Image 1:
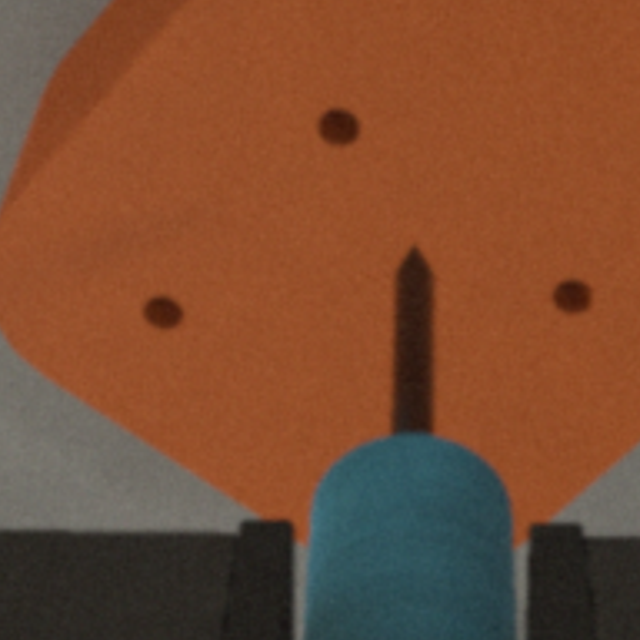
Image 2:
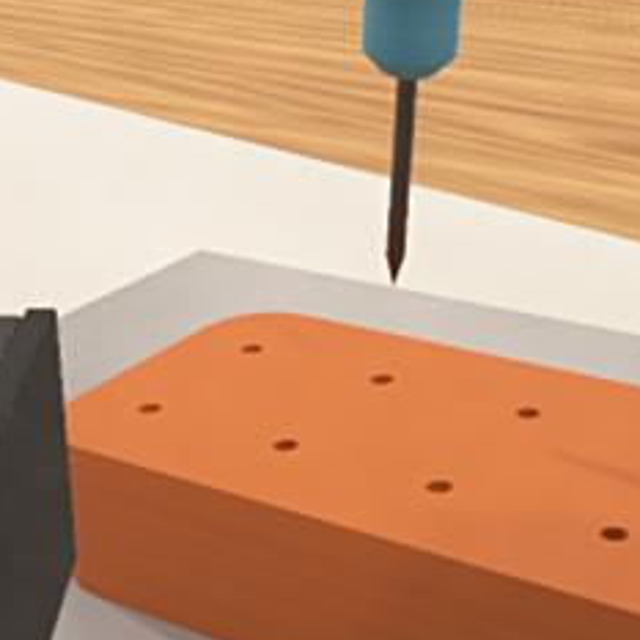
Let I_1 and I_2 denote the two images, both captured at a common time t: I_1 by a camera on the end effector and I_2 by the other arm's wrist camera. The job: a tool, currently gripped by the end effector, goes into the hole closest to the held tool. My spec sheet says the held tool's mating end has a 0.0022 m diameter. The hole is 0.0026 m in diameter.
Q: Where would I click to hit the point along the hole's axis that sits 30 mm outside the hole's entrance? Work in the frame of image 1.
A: (273, 444)

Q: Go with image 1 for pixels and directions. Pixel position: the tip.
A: (414, 247)

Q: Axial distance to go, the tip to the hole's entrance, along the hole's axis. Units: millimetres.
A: 13.6 mm

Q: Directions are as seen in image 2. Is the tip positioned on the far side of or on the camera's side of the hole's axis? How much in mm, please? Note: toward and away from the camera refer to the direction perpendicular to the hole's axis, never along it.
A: 5.6 mm to the camera's side

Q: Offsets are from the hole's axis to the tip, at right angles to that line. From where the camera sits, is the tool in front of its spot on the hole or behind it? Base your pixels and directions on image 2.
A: in front

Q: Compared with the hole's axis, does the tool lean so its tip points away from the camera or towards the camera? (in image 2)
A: Away

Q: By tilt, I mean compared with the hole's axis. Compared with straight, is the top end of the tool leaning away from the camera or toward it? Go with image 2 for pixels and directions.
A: Toward

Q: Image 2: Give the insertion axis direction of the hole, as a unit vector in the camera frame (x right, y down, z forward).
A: [0.04, 0.94, 0.34]

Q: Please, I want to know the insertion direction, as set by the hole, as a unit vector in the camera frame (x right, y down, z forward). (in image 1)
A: [0.08, -0.63, 0.77]

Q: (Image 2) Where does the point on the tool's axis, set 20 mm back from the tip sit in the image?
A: (405, 105)

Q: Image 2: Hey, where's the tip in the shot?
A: (393, 284)

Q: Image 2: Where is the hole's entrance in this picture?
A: (382, 379)

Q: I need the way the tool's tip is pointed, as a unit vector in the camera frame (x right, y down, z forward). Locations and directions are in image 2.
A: [-0.06, 0.91, 0.41]

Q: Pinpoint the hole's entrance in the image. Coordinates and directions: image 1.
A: (338, 127)

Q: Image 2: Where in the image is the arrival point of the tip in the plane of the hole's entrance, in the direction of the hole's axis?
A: (397, 400)

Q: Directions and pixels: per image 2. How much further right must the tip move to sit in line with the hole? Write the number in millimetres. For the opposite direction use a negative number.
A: -1.7

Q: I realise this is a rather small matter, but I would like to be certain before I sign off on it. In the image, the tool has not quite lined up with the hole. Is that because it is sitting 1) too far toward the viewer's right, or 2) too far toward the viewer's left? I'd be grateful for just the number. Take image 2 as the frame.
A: 1

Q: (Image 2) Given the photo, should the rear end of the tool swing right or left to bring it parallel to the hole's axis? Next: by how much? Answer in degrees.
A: 5° left

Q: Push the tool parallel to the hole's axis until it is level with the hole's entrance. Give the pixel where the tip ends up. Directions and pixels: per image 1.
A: (434, 116)

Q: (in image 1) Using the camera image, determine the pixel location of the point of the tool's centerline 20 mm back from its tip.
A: (412, 451)

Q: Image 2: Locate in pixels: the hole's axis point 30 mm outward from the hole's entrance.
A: (371, 121)

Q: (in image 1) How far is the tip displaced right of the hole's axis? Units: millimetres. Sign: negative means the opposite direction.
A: 5.5

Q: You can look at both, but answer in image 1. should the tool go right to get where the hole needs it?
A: no
